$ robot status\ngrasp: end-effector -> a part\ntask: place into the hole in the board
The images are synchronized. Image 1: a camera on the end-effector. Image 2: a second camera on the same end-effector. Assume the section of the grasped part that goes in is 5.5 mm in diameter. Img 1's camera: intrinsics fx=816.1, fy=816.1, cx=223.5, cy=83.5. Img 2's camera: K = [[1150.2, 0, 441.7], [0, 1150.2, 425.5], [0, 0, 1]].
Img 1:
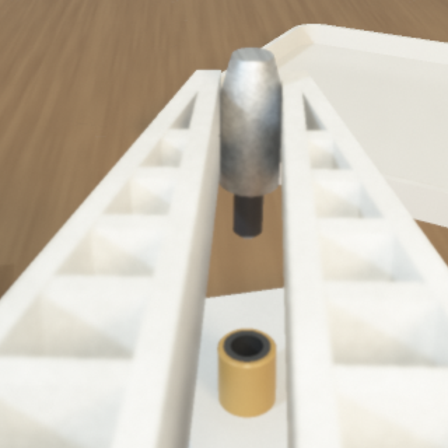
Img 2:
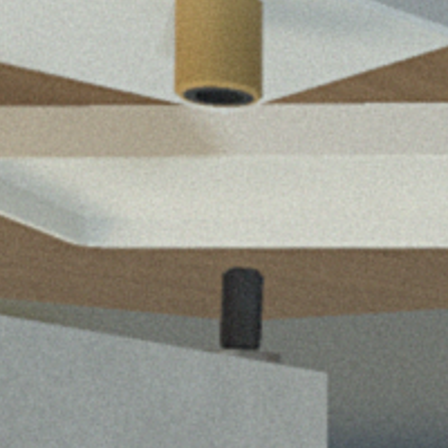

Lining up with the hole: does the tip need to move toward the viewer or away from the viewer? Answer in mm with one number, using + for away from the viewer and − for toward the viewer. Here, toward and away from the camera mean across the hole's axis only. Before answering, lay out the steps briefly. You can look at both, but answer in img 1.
Img 1: tip at x=247, y=232, hole at x=246, y=345
Img 2: tip at x=243, y=269, hole at x=218, y=96
Let g be the gap along the axis, d the offset away from img 1's camera, and s the offset to the right in img 1
s ≈ 0.1 mm
In img 1 it looks 19.8 mm out along the axis: 0.77 g + 0.63 d = 19.8
In img 2 it looks 3.3 mm across the axis (right is positive): 0.68 d - 0.74 s = 3.3
Solving: g = 21.7 mm, d = 5.0 mm
Answer: -5.0
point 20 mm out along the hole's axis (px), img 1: x=246, y=255
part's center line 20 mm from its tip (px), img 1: x=250, y=135
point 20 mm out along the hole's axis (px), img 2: x=217, y=252
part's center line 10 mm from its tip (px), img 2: x=240, y=344
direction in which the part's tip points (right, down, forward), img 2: [0.04, -1.00, 0.00]
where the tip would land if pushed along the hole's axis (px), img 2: x=244, y=106
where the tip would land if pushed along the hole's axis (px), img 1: x=247, y=328
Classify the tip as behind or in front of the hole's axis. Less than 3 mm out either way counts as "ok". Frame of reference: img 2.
behind
